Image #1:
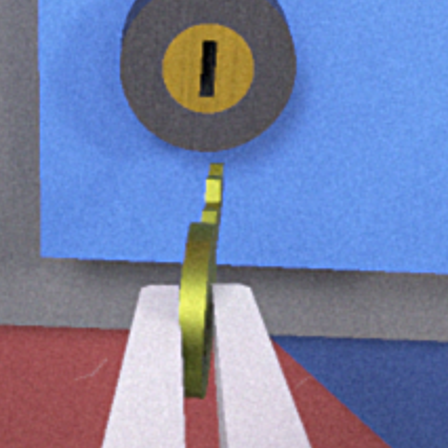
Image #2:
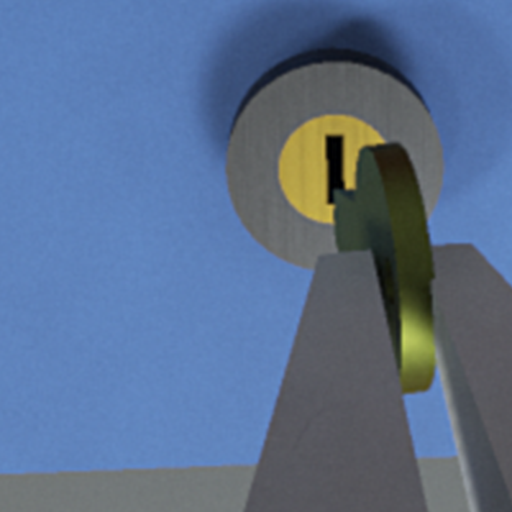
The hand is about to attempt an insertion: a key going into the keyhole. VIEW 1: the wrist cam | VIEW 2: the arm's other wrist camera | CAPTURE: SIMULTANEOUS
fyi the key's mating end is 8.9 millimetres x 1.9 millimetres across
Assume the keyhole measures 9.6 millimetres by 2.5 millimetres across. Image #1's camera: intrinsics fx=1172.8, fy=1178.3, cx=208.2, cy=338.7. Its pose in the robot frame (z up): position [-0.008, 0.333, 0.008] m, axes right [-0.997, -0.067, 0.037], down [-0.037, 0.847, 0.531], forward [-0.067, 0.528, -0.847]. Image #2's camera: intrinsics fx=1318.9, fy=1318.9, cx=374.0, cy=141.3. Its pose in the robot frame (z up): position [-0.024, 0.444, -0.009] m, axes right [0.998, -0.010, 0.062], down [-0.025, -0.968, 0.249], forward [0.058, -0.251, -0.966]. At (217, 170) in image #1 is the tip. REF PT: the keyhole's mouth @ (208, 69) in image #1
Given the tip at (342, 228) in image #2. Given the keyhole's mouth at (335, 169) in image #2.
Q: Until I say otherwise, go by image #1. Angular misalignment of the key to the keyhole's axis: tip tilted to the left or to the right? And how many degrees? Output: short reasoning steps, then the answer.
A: Tip at (217, 170)
30 mm back along its center line: (197, 313)
If it were straight, that would be at (228, 275)
The difference has a component of 35.3 px to the left
At about 8.33 px/mm, that's 35.3 / 8.33 = 4.2 mm
Its rear end leans asin(4.2 / 30) = 8° that way, so its tip points to the right
=> Right, 8 degrees
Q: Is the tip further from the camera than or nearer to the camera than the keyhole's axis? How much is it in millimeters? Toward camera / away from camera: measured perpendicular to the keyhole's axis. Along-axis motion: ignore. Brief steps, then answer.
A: Image #1: tip at (217, 170), keyhole at (208, 69)
Image #2: tip at (342, 228), keyhole at (335, 169)
Let g be the gap along the axis, d the offset away from image #1's camera, and s the offset to the right in image #1
s ≈ -0.2 mm
In image #1 it looks 13.9 mm out along the axis: 0.33 g + 0.94 d = 13.9
In image #2 it looks 6.3 mm out along the axis: 0.27 g - 0.96 d + 0.07 s = 6.3
Solving: g = 33.8 mm, d = 2.9 mm
=> Further, 2.9 mm
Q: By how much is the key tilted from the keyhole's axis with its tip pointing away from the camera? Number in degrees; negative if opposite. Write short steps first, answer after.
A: If it were straight, the key would be seen about 24° from end-on
It's seen about 35° from end-on
Its rear end leans 35 - 24 = 11° further from the camera, so its tip points nearer to the camera
=> -11
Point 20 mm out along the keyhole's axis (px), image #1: (213, 114)
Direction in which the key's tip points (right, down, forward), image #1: [0.09, -0.68, 0.73]
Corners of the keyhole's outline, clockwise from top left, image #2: (325, 134), (344, 134), (345, 203), (326, 204)
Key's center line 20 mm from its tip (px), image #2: (374, 253)
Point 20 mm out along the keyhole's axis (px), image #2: (341, 215)
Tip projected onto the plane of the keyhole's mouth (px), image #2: (332, 148)
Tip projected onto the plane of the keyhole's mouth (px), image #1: (208, 86)
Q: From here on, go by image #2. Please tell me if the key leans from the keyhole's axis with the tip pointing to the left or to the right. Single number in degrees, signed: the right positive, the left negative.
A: -7
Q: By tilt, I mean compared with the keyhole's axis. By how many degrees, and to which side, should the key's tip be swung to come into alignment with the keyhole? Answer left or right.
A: 7 degrees, right
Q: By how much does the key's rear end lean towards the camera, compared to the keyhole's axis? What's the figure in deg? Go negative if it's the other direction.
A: 11
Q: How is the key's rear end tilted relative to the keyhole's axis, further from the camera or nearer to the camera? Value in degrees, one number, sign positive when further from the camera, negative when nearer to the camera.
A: -11
